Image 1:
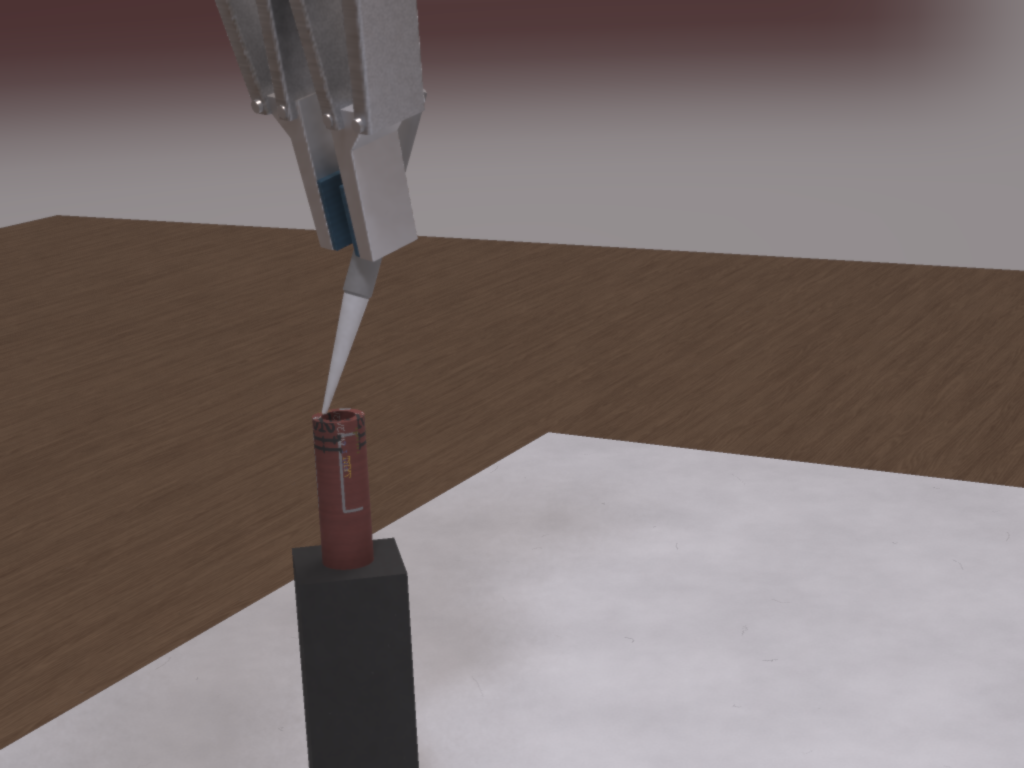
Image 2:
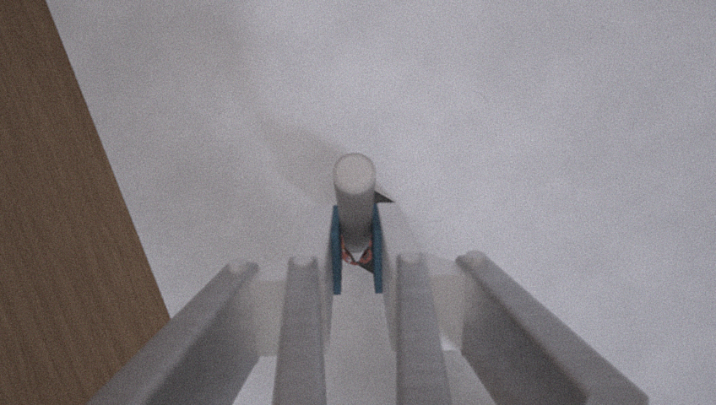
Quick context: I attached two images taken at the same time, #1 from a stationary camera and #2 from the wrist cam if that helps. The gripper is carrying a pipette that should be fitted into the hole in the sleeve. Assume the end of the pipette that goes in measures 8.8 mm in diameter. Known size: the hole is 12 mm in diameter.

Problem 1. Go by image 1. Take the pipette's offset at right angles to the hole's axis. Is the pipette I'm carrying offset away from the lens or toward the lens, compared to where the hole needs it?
It's offset toward the lens.
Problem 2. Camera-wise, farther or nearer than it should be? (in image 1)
Nearer
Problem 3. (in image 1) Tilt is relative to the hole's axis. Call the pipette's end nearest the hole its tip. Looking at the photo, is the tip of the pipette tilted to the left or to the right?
To the left.
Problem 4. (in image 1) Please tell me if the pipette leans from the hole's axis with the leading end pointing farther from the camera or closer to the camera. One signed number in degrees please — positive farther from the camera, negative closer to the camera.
-9.9
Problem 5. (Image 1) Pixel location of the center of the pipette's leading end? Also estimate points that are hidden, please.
[324, 413]
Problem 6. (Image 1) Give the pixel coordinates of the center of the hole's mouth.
[338, 415]
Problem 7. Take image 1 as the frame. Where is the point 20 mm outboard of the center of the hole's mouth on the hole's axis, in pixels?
[334, 359]
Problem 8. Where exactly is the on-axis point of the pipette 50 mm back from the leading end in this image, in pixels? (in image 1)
[362, 272]
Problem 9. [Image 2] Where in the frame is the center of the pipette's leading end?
[357, 259]
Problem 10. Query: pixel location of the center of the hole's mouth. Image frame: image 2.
[356, 246]
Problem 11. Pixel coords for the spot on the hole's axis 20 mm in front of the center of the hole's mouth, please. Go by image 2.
[353, 254]
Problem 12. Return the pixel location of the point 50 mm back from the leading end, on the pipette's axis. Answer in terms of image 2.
[356, 235]
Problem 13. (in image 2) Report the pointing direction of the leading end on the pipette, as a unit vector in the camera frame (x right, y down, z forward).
[0.00, 0.30, 0.96]
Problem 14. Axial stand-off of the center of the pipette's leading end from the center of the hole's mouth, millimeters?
2 mm
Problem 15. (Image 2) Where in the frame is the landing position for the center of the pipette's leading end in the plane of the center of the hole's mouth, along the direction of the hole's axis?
[357, 258]
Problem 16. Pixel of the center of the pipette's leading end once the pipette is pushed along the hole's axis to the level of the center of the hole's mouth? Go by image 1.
[324, 419]
